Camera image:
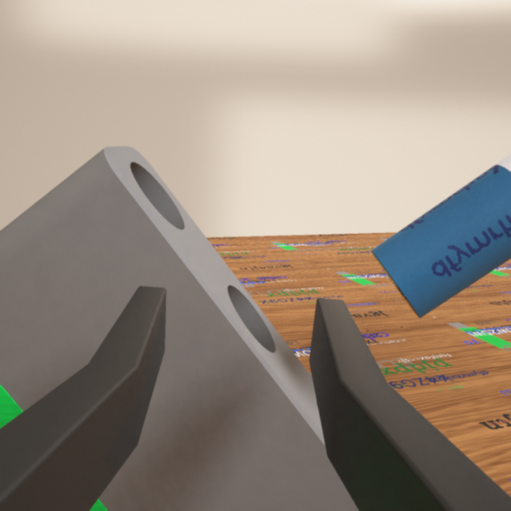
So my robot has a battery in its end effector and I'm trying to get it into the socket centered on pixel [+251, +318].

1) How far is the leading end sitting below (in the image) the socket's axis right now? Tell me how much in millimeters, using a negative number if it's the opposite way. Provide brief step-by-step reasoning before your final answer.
Leading end at [394, 284], socket at [251, 318]
Gap along the axis ≈ 33.5 mm
Pushed straight in, it lands at [272, 366]
Its miss has a component of 51.5 px toward the bottom of the picture
Scale that way ≈ 4.17 px/mm
Offset = 51.5 / 4.17 = 12.4 mm
Final answer: 12.4
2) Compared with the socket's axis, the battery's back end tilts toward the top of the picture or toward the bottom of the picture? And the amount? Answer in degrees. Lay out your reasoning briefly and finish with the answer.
Leading end at [394, 284]
20 mm back along its center line: [471, 232]
If it were straight, that would be at [471, 232]
The difference has a component of 0.0 px toward the bottom of the picture
At about 4.69 px/mm, that's 0.0 / 4.69 = 0.0 mm
Its back end leans asin(0.0 / 20) = 0° that way
Final answer: 0 degrees
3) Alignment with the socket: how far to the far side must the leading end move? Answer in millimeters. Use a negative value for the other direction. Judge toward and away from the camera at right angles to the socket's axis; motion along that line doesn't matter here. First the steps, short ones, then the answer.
Leading end at [394, 284], socket at [251, 318]
Gap along the axis ≈ 33.5 mm
Pushed straight in, it lands at [272, 366]
Its miss has a component of 10.0 px to the near side
Scale that way ≈ 0.95 px/mm
Offset = 10.0 / 0.95 = 10.5 mm
Final answer: 10.5
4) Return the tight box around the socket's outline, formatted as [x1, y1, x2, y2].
[227, 285, 275, 352]
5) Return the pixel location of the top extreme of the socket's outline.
[229, 285]
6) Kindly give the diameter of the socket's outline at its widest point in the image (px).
81 px
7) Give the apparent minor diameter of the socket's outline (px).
18 px
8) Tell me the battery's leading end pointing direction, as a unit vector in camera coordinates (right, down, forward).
[-0.80, 0.58, 0.16]
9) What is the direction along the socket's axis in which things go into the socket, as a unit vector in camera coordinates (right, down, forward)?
[-0.80, 0.58, 0.16]
